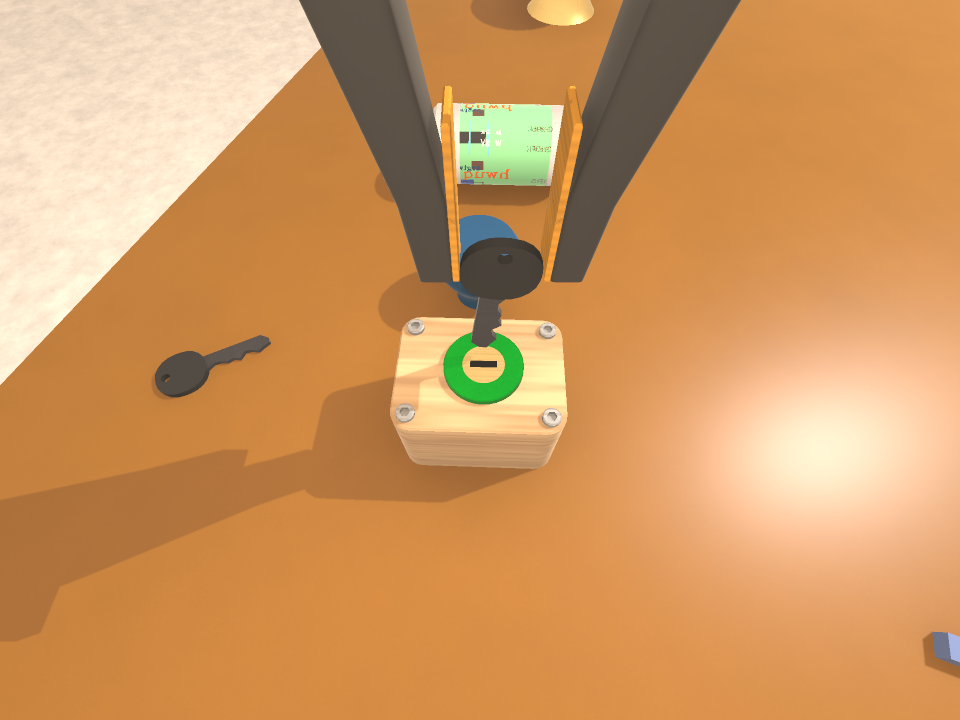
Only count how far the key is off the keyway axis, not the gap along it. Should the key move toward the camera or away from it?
toward
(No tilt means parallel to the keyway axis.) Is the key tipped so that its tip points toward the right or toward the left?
Its tip points toward the left.
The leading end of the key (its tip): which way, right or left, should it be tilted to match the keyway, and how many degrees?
Right, 6.5°
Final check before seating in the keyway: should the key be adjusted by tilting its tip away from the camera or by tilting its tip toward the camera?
It should be adjusted by tilting its tip 1.7° toward the camera.
